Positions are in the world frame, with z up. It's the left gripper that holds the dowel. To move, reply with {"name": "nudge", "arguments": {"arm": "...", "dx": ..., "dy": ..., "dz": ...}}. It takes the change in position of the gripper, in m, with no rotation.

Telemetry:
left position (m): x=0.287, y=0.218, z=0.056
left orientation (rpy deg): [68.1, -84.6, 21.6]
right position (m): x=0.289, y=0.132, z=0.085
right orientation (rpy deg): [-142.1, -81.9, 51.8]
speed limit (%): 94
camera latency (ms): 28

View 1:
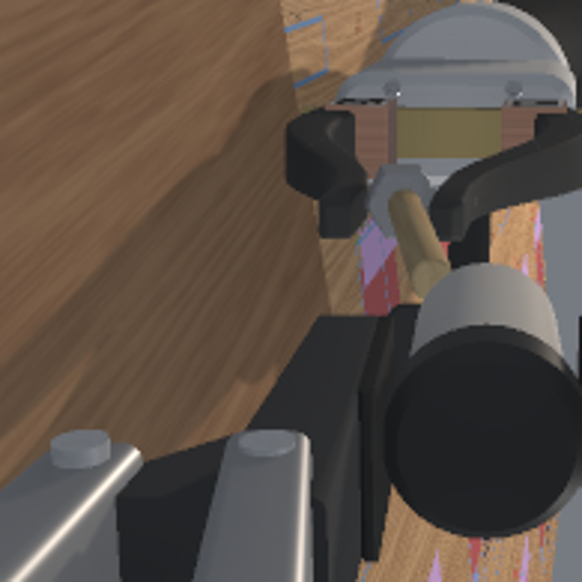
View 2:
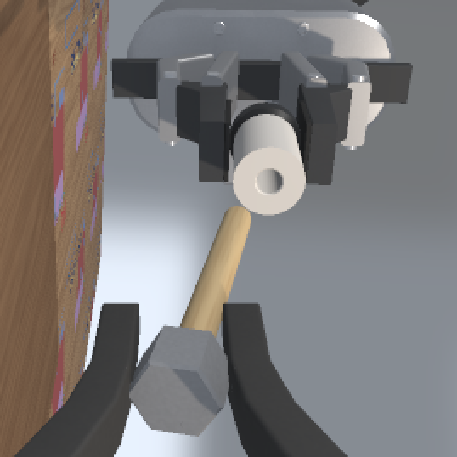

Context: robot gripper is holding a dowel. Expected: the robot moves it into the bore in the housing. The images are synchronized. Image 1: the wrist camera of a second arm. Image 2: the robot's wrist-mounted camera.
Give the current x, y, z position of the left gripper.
x=0.287, y=0.218, z=0.056
